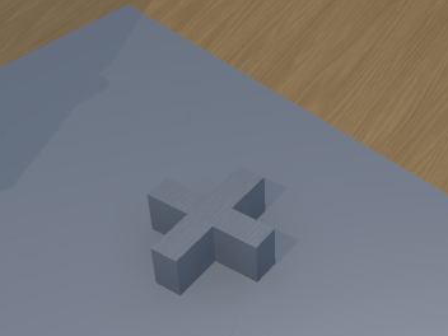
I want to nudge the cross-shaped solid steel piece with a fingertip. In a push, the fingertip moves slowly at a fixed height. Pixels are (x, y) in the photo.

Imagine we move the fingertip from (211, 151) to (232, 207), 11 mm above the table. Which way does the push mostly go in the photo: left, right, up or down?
down

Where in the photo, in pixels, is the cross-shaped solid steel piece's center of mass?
(211, 228)

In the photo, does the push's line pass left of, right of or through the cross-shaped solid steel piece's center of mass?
Right of it

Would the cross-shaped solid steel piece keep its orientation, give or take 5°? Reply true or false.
false
